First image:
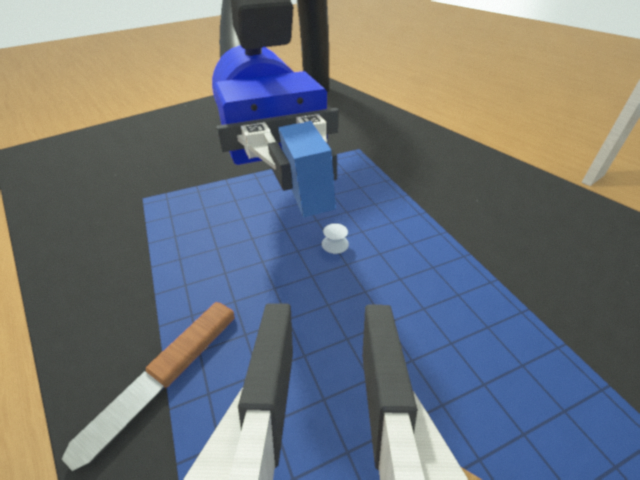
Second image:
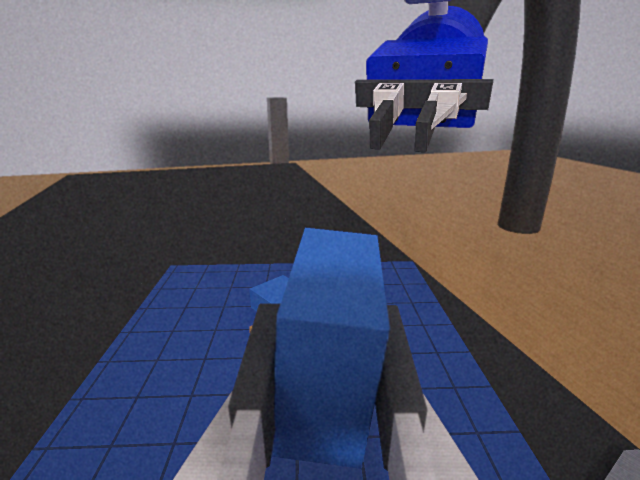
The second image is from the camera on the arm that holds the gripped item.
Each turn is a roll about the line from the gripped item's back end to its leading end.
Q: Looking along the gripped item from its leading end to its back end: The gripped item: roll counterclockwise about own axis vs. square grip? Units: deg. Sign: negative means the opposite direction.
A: 5

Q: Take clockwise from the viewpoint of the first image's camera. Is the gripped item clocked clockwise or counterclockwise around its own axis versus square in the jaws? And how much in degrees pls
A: 5° counterclockwise

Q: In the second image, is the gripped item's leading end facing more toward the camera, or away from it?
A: away

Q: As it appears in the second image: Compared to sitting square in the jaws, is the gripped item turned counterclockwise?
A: no
